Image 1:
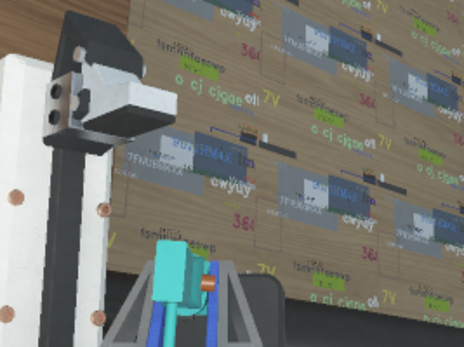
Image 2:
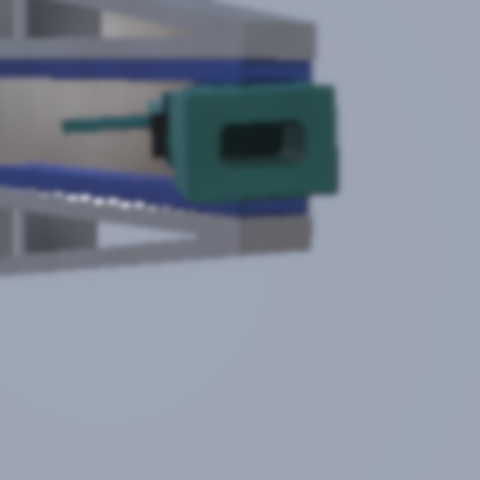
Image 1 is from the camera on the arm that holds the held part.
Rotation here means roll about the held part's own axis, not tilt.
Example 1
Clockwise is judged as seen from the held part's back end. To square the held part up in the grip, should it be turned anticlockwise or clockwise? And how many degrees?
Anticlockwise, 4°
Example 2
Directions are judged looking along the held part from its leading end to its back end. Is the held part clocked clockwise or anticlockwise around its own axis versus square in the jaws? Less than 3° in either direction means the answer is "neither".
Anticlockwise
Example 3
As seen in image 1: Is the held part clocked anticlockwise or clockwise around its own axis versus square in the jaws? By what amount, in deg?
Clockwise, 4°
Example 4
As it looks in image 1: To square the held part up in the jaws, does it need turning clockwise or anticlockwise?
Anticlockwise
